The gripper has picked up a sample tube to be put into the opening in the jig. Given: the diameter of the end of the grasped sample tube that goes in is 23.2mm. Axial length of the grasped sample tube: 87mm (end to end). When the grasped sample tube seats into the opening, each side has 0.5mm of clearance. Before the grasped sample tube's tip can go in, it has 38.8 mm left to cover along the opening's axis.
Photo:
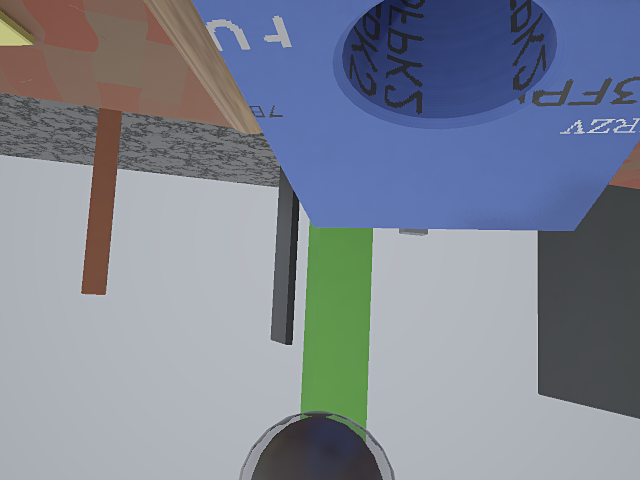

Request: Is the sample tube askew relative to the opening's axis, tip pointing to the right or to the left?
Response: left
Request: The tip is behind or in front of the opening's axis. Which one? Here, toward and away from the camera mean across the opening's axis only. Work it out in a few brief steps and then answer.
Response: Tip at (318, 413), opening at (444, 69)
Gap along the axis ≈ 38.8 mm
Pushed straight in, it lands at (337, 185)
Its miss has a component of 114.7 px away from the viewer
Scale that way ≈ 3.47 px/mm
Offset = 114.7 / 3.47 = 33.1 mm
=> behind
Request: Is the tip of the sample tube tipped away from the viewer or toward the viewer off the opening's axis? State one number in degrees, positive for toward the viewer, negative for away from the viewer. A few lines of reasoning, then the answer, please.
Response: If it were straight, the sample tube would be seen about 89° from end-on
It's seen about 78° from end-on
Its back end leans 89 - 78 = 11° toward the viewer, so its tip points away from the viewer
=> -11
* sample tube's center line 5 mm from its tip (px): (317, 448)
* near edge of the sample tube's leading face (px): (316, 410)
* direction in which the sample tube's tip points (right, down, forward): [0.01, -0.87, 0.50]
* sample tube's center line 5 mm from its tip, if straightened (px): (315, 448)
